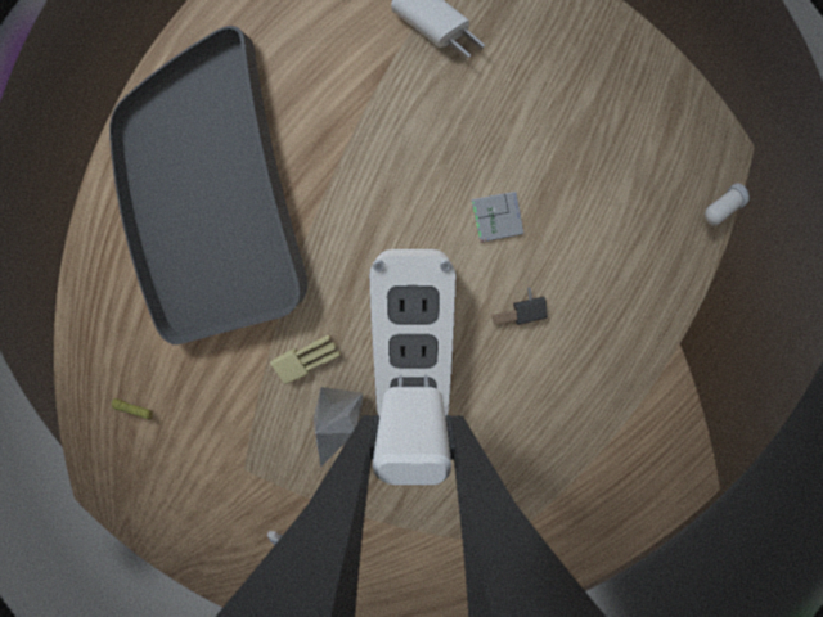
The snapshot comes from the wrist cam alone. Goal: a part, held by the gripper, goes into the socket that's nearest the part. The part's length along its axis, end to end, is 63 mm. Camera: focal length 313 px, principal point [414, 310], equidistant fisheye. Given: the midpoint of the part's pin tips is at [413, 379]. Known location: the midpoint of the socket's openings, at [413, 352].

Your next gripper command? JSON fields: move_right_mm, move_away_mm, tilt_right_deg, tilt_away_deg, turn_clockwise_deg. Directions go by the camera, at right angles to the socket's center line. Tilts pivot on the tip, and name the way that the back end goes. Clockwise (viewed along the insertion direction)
{"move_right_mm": -0.1, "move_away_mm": 0.4, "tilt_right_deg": 0, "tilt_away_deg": 0, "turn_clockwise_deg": 0}
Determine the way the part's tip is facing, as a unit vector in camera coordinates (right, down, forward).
[0.00, -0.33, 0.94]
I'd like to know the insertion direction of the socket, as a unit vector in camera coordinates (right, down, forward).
[0.00, -0.33, 0.94]
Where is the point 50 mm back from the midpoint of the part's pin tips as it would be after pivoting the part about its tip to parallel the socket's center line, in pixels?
[412, 448]
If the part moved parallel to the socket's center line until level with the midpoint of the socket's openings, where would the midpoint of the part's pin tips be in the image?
[413, 351]
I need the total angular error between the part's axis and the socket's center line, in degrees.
0 deg
